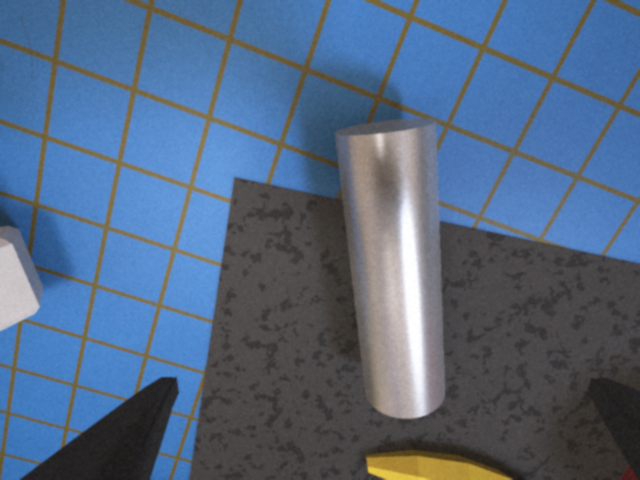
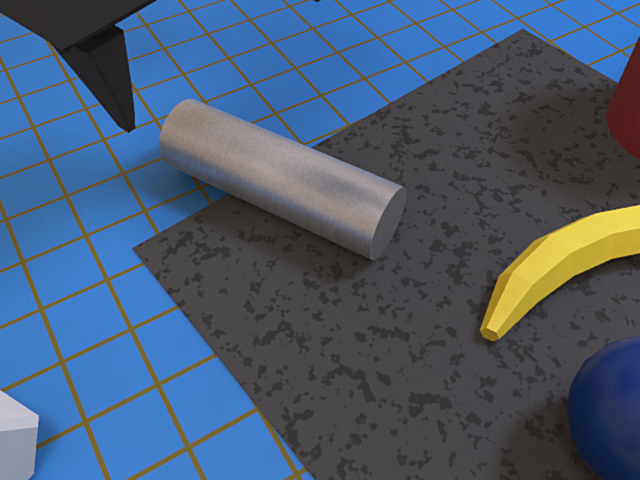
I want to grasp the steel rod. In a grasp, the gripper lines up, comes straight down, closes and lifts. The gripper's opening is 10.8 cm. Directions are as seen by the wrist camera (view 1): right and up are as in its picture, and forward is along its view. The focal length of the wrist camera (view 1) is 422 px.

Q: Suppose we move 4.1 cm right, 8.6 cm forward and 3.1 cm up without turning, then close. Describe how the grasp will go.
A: It's held firmly, and lifts cleanly.

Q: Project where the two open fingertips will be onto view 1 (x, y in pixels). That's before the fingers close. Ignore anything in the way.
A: [327, 256] and [559, 256]

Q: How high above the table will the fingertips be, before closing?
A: 1.0 cm

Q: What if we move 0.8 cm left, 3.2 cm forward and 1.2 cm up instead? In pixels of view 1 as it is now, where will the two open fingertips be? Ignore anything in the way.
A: [185, 316] and [504, 317]

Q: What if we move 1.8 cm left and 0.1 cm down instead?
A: [111, 387] and [521, 388]

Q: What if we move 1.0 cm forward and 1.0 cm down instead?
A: [189, 407] and [567, 408]

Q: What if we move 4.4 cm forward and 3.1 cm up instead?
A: [218, 259] and [512, 260]
